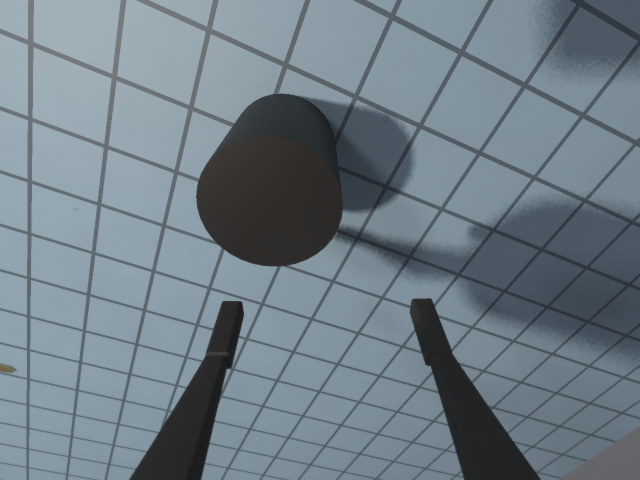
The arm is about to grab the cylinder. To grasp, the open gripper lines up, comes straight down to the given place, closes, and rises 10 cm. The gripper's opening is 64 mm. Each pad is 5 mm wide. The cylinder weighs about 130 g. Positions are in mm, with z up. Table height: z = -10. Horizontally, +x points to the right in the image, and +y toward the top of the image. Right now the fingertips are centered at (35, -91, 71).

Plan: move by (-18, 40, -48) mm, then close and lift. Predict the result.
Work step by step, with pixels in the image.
Open fingertips: (210, 162) and (357, 160)
Their height above the table: 33 mm
Way in: clear.
The fingers overlap it by 34 mm from their tips.
Width at the pads: 52 mm
Once gripped, the pads press on it about 5° from head-on.
Weight: about 130 g
Center of mass: (278, 172), 4 mm horizontally from the middle of where it's gripped
The pads can hold that.
Answer: It's held firmly, and lifts cleanly.
